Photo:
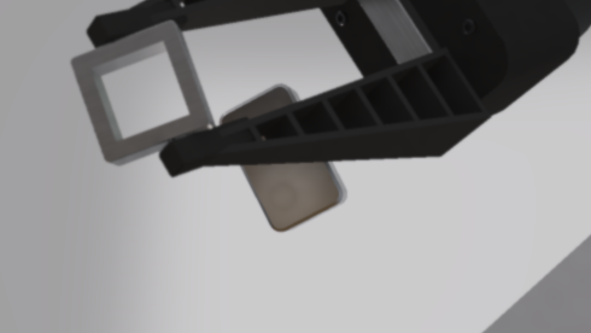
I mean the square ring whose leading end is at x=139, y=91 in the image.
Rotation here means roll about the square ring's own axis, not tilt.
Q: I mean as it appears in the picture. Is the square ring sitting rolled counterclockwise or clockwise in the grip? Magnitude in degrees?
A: 11° clockwise
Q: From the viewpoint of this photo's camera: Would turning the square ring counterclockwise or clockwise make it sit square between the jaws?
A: Counterclockwise
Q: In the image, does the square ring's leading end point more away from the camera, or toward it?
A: Toward
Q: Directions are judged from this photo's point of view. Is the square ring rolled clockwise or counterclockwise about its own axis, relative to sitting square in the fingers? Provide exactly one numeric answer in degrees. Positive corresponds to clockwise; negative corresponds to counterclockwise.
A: 11
